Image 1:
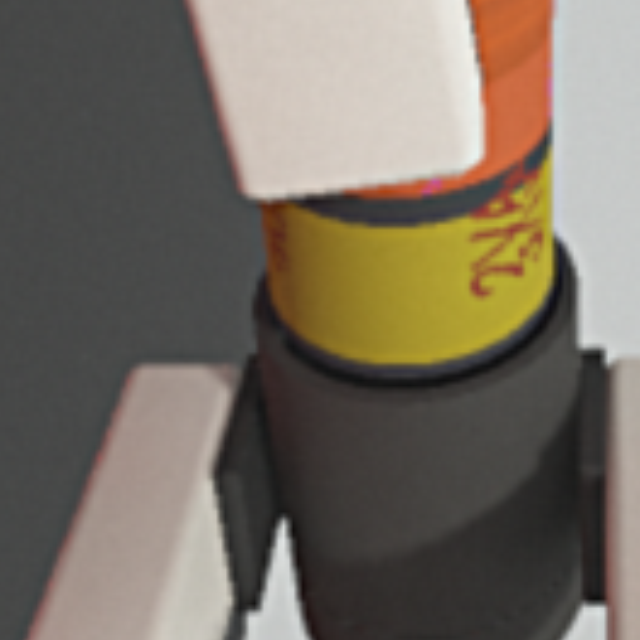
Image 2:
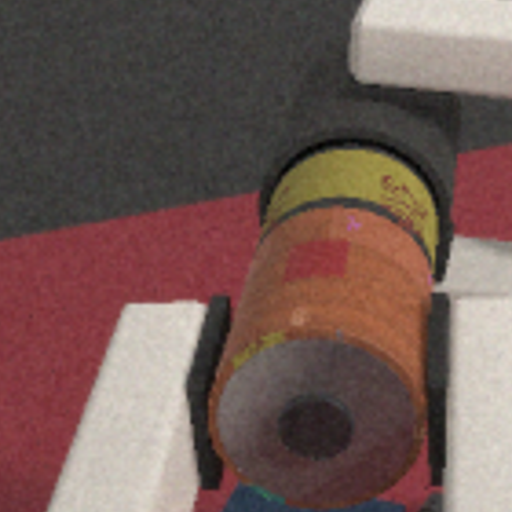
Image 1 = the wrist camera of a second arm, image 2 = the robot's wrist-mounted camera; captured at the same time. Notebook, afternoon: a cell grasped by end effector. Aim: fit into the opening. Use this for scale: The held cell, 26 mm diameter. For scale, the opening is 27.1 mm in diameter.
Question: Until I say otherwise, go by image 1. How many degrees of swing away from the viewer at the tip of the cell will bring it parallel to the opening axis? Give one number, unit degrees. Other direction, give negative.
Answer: -2
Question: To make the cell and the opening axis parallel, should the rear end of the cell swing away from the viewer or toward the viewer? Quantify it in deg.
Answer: 2° away
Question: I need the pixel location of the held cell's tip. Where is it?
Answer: [413, 280]
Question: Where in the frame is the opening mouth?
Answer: [417, 289]
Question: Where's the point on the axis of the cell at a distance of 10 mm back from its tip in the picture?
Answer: [408, 196]
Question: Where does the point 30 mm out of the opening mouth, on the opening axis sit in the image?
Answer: [391, 13]
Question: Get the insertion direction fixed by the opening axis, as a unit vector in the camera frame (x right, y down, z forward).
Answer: [0.00, 0.86, 0.51]
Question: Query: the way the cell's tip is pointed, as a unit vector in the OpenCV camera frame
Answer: [-0.03, 0.84, 0.53]
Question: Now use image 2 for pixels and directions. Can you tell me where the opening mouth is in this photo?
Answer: [354, 214]
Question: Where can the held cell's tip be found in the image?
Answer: [353, 219]
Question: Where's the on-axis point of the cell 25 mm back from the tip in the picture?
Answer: [337, 307]
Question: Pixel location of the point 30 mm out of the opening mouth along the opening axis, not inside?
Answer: [327, 327]
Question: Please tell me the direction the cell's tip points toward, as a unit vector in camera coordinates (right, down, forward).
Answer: [-0.01, -0.35, 0.94]
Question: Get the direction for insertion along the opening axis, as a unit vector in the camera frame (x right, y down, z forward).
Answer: [0.02, -0.38, 0.93]
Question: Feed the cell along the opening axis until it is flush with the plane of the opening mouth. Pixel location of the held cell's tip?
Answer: [354, 216]
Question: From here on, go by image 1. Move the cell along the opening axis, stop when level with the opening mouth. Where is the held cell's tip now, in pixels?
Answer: [414, 289]
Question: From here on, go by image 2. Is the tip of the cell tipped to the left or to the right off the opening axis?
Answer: Left
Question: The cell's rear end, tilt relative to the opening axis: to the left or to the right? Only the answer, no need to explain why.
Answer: Right
